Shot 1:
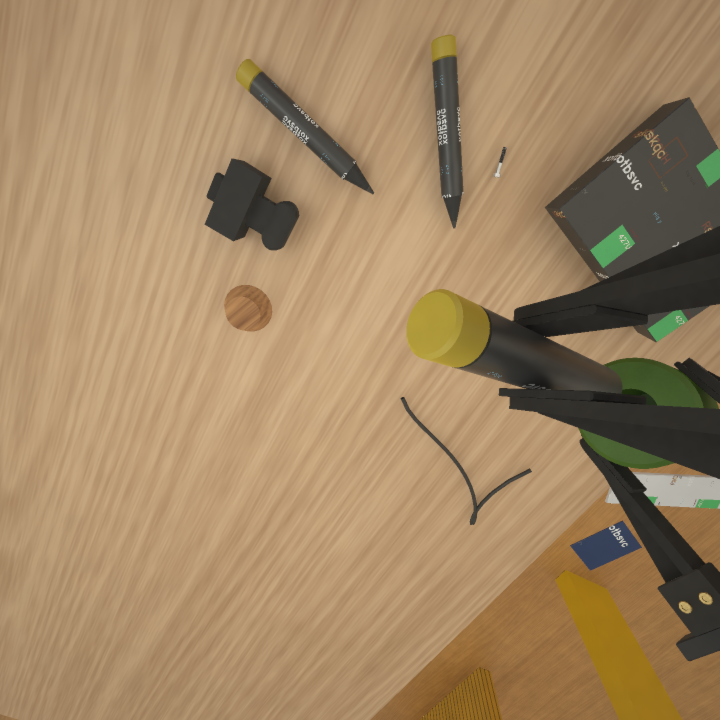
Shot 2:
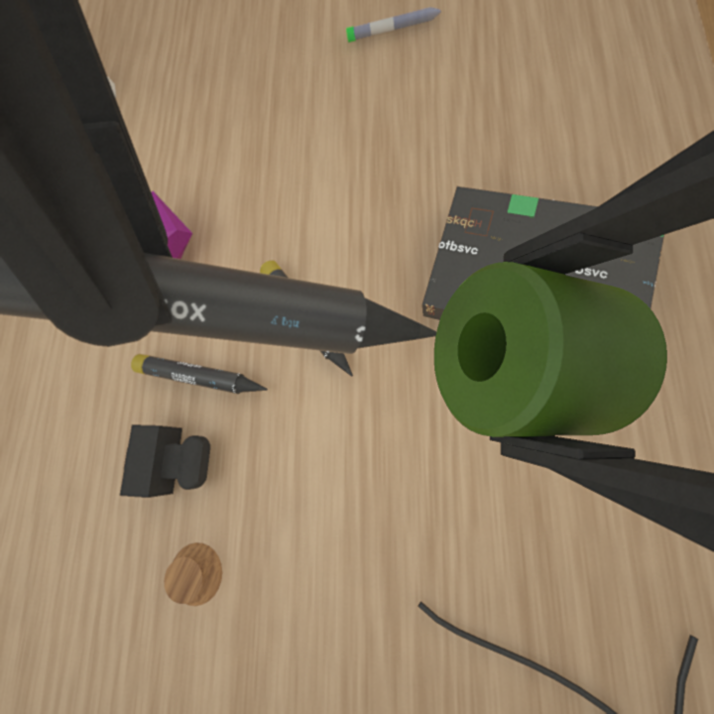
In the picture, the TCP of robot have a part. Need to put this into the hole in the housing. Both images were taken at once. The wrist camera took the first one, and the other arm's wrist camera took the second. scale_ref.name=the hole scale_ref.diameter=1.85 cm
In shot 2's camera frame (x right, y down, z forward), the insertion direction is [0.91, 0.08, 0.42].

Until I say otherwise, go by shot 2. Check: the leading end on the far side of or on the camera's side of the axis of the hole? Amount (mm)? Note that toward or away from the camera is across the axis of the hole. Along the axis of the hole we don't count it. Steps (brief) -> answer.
Shot 2: leading end at [435, 333], hole at [480, 347]
Shot 1: leading end at [619, 395], hole at [631, 410]
Let g be the gap along the axis, d the offset away from shot 2's camera, and s the offset downward in shot 2
s ≈ -2.1 mm
In shot 2 it looks 11.8 mm out along the axis: 0.75 g + 0.66 d + 0.01 s = 11.8
In shot 1 it looks -5.6 mm across the axis (down is positive): -0.81 d + 0.59 s = -5.6
Solving: g = 11.0 mm, d = 5.4 mm
So: 5.4 mm to the far side

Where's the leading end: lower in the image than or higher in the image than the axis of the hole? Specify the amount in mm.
2.1 mm higher

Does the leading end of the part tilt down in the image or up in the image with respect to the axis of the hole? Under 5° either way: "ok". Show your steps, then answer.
Leading end at [435, 333]
50 mm back along its center line: [240, 306]
If it were straight, that would be at [242, 310]
The difference has a component of 4.3 px up in the image
At about 4.6 px/mm, that's 4.3 / 4.6 = 0.9 mm
Its tail end leans asin(0.9 / 50) = 1° that way, so its leading end points down in the image
So: ok

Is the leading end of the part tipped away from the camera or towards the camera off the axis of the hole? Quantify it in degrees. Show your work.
If it were straight, the part would be seen about 55° from end-on
It's seen about 60° from end-on
Its tail end leans 60 - 55 = 5° away from the camera, so its leading end points towards the camera
So: 5° towards
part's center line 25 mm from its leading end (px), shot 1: [595, 386]
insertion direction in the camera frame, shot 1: [0.75, 0.11, 0.66]
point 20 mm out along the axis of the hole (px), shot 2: [416, 340]
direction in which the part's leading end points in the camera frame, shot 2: [0.94, 0.10, 0.34]
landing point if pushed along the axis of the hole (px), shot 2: [467, 337]
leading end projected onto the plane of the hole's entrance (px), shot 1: [628, 397]

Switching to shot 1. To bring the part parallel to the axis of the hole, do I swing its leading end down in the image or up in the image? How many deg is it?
5° up

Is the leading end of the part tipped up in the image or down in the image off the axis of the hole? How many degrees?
5° down
